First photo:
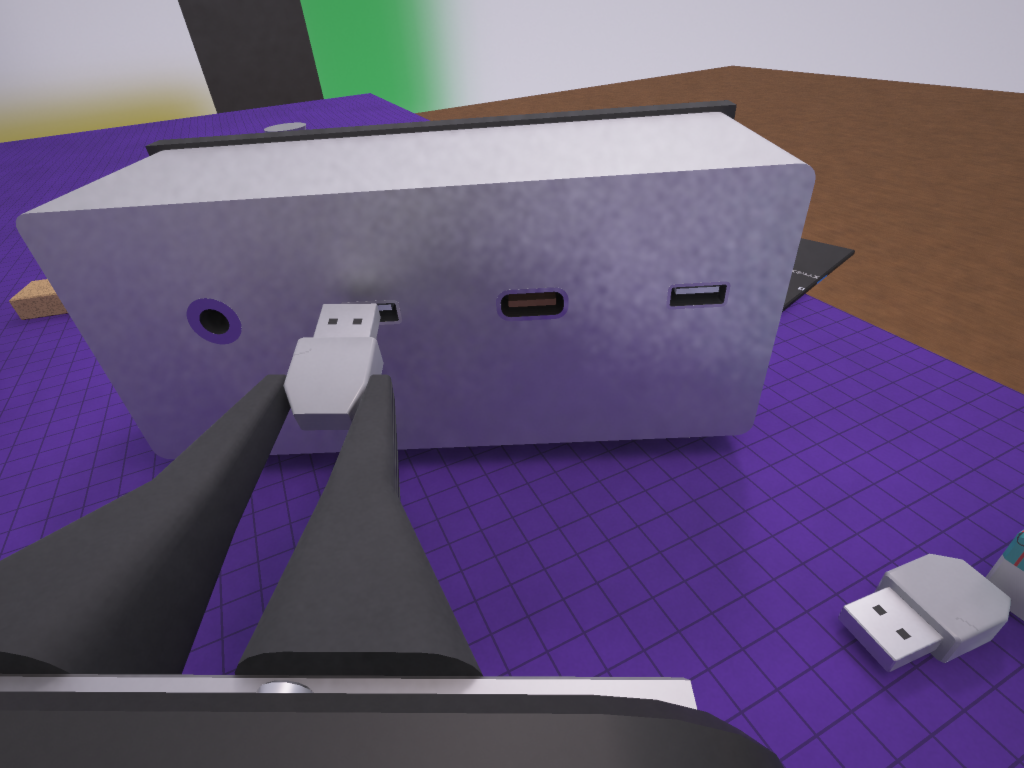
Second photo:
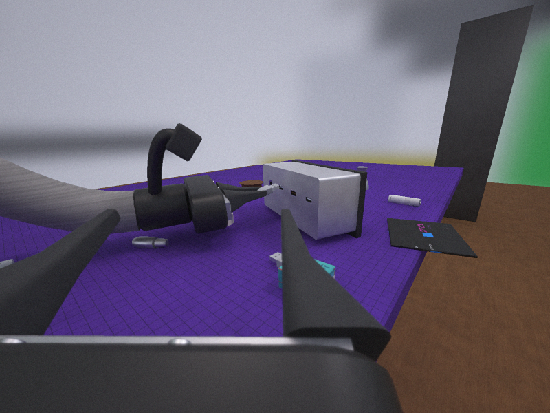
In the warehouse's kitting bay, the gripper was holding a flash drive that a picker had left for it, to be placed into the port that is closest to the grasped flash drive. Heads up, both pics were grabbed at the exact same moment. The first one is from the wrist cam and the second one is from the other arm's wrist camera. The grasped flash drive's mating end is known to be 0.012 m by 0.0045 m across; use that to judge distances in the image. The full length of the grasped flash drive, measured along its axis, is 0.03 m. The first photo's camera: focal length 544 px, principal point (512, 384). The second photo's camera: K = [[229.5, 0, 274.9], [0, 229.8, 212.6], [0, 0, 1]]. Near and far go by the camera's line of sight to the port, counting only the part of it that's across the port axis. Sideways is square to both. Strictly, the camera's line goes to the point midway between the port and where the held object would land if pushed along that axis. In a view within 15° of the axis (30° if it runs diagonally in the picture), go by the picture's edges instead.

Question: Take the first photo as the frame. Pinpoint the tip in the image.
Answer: (352, 310)

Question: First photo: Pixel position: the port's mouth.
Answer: (371, 313)

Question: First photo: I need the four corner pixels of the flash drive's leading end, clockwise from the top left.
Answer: (322, 303), (377, 302), (380, 317), (328, 318)

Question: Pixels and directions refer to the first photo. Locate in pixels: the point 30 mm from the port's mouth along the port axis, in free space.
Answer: (336, 389)

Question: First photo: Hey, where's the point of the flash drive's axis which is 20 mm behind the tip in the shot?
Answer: (334, 379)

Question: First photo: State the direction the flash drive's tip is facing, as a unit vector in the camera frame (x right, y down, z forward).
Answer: [-0.01, -0.78, 0.62]

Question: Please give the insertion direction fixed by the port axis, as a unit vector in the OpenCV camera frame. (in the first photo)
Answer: [0.01, -0.59, 0.81]

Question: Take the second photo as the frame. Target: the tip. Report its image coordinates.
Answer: (277, 185)

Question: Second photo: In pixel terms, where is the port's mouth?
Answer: (281, 187)

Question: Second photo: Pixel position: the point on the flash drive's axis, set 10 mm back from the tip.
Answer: (271, 188)

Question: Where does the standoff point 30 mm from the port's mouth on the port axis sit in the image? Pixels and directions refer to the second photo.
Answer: (261, 190)

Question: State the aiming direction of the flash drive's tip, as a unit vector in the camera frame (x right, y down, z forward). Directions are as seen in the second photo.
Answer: [0.88, -0.40, 0.28]

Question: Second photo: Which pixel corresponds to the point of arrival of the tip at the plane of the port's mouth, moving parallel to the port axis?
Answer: (280, 185)

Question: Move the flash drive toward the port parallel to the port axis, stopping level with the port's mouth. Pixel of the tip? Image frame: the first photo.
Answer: (356, 301)

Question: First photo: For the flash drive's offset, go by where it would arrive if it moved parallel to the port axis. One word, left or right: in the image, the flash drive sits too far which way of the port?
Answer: left

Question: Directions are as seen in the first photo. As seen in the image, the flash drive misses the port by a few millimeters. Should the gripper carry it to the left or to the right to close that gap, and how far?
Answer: To the right, 4.0 mm

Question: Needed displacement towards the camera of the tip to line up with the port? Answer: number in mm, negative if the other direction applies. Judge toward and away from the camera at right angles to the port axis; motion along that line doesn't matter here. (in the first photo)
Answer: -1.2

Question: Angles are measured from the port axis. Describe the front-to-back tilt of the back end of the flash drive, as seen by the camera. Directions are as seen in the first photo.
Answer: Leaning away from the camera

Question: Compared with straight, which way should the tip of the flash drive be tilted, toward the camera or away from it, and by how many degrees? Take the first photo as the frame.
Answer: Away from the camera, 13°

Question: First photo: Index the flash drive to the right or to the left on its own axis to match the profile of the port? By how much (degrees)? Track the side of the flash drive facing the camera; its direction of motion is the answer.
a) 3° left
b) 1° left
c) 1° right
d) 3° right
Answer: a

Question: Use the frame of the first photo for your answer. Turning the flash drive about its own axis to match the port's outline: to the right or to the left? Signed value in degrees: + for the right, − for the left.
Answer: -3

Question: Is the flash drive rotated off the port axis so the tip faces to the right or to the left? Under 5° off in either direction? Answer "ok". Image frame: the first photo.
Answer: left
